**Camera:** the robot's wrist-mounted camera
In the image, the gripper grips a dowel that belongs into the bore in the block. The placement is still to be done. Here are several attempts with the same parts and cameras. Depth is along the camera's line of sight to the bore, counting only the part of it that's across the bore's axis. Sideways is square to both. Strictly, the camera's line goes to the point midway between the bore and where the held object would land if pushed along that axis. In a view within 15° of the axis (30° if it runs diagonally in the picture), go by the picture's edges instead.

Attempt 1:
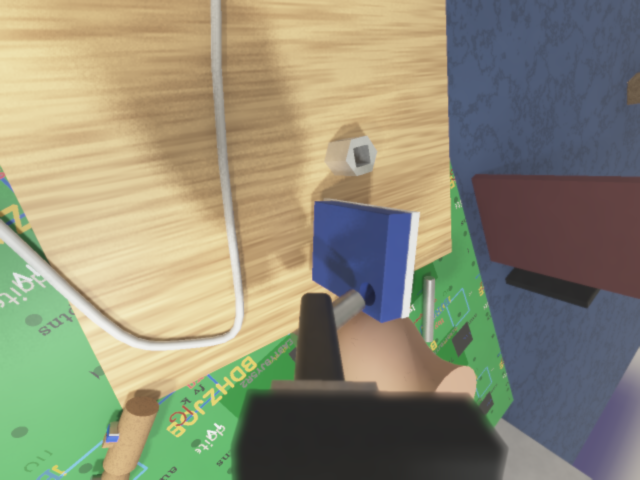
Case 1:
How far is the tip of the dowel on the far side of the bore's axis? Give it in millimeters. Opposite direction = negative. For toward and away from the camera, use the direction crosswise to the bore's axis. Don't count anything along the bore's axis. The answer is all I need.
-0.9
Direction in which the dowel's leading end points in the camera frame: [0.75, -0.44, 0.50]

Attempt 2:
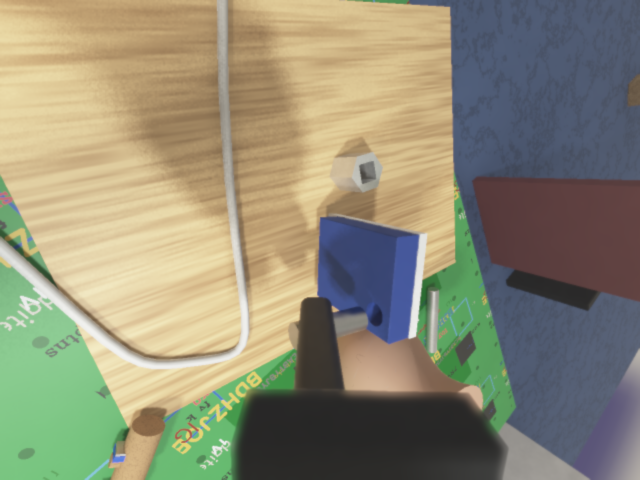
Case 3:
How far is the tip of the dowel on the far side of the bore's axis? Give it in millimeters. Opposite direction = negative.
0.0
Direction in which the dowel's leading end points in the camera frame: [0.86, -0.08, 0.51]

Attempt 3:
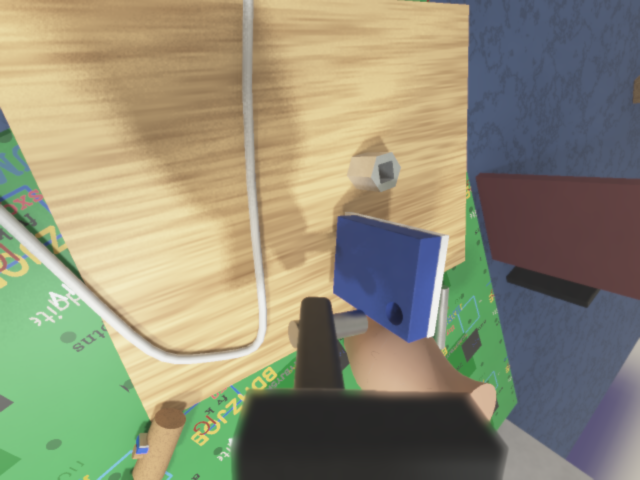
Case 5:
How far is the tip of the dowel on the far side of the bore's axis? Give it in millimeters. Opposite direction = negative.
+2.9
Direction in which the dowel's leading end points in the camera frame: [0.87, -0.02, 0.50]

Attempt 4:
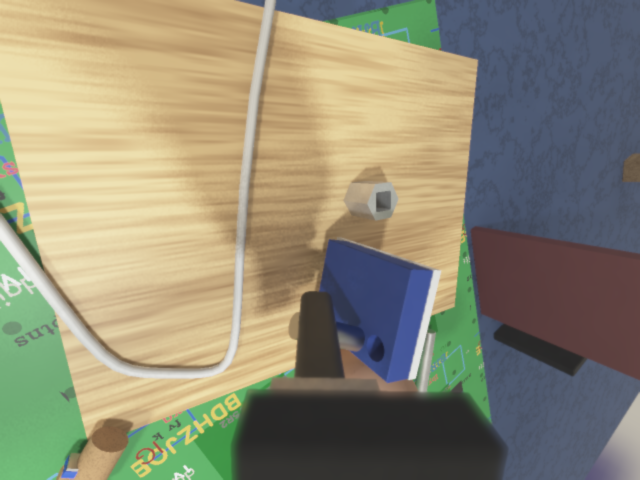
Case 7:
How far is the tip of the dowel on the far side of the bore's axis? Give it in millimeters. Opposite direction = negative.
+8.1
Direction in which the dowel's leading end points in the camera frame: [0.78, 0.33, 0.52]

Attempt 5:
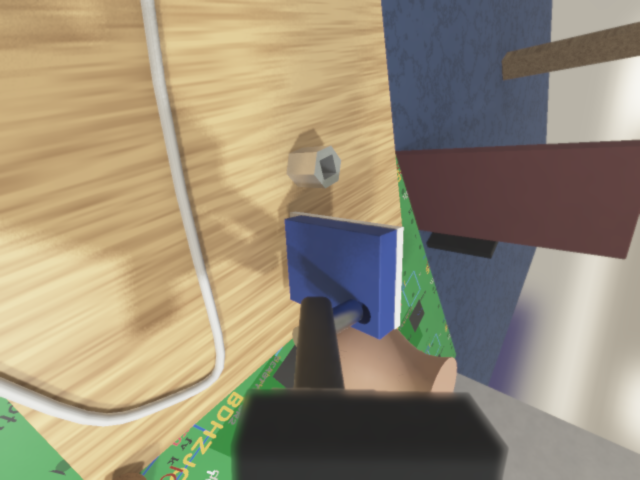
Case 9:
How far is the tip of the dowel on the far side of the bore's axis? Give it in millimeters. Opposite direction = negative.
+1.4
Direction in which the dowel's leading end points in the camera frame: [0.70, -0.19, 0.69]
